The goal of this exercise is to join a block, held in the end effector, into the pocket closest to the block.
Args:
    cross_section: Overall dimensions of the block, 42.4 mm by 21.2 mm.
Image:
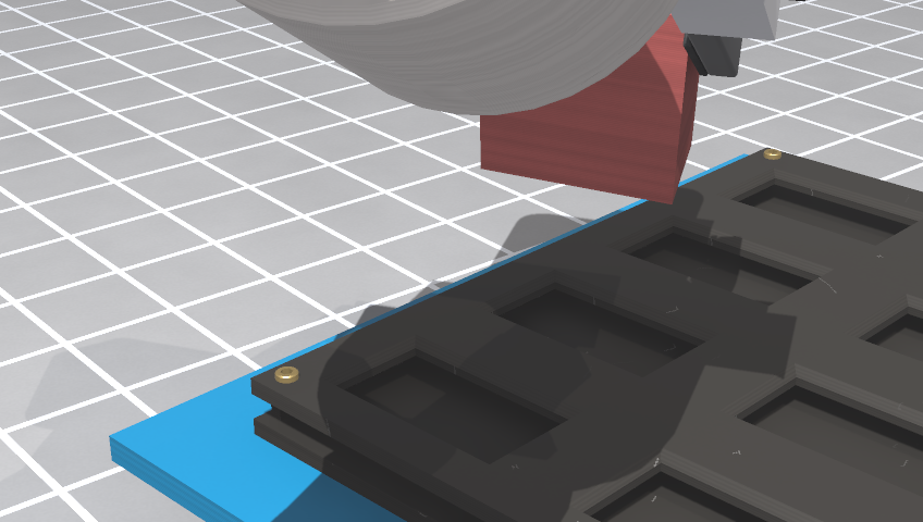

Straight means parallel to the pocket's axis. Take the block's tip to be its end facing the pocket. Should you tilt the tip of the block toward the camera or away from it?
toward
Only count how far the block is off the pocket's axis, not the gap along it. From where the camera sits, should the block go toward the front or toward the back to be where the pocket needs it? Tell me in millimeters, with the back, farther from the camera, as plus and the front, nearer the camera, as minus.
-2.3 mm
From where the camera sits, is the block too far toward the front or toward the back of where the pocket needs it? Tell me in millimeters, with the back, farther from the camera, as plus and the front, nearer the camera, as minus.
+2.3 mm
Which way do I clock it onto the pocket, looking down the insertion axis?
Clockwise
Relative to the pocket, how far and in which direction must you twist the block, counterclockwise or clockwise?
Twist it 27° clockwise.
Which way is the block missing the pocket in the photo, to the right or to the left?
It's missing it to the left.
